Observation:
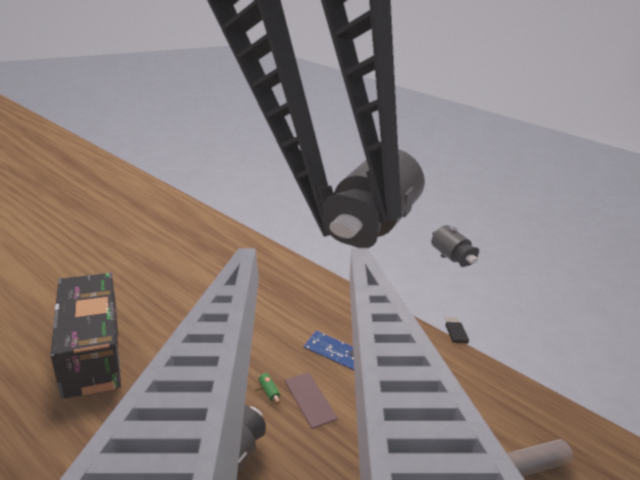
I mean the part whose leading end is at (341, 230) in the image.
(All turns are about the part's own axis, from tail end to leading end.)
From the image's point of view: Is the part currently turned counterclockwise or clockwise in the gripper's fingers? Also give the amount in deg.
30 deg clockwise
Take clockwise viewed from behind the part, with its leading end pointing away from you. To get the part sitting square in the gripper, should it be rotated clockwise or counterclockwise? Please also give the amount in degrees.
30 deg clockwise
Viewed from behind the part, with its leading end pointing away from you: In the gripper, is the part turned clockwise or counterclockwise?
counterclockwise
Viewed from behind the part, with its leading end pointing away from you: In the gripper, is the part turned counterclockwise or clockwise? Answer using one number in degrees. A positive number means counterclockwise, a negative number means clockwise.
30
